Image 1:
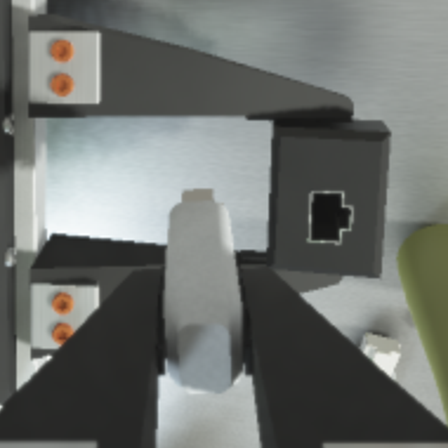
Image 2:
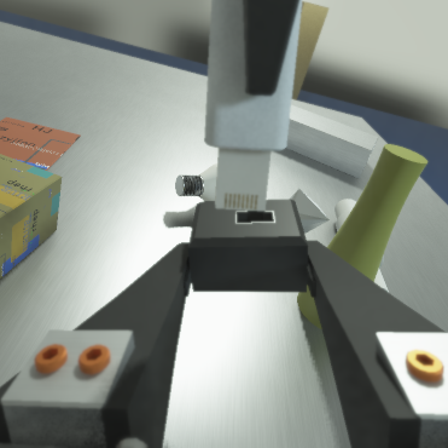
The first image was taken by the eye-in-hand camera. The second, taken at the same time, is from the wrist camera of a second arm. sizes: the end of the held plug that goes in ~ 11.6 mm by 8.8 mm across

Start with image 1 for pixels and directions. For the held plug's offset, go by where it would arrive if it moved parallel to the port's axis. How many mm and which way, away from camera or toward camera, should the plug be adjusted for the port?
2.1 mm away from the camera.
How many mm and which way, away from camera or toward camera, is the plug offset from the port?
2.1 mm toward the camera.
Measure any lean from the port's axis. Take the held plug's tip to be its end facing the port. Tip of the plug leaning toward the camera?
Yes
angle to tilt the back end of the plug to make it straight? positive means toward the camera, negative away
+6°
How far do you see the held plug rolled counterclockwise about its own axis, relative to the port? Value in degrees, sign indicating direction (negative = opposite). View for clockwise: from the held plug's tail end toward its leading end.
3
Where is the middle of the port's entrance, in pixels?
(325,217)
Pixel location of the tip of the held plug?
(198,213)
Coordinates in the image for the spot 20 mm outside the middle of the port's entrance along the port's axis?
(329,243)
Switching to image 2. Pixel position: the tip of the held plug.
(239,205)
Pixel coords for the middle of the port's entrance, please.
(254,216)
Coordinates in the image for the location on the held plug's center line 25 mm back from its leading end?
(247,100)
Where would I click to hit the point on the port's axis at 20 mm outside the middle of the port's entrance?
(253,160)
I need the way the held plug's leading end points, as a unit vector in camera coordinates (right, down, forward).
[-0.05, 0.97, 0.25]
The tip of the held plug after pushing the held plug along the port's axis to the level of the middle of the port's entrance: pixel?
(242,273)
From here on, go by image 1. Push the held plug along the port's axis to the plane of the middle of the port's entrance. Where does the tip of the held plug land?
(208,190)
